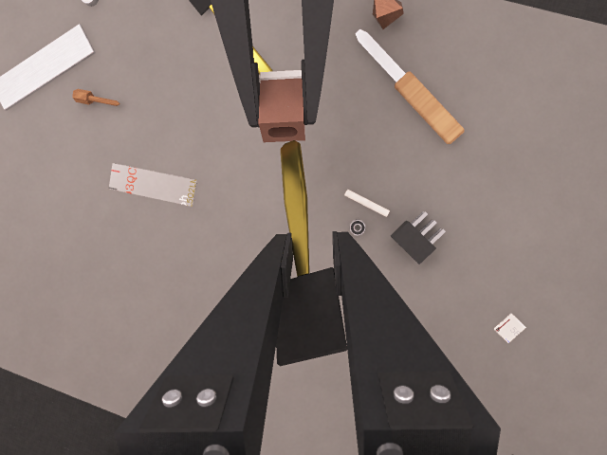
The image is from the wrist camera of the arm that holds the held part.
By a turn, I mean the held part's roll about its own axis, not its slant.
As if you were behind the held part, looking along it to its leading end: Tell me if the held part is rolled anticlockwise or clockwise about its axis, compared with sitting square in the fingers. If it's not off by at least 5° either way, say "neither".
anticlockwise
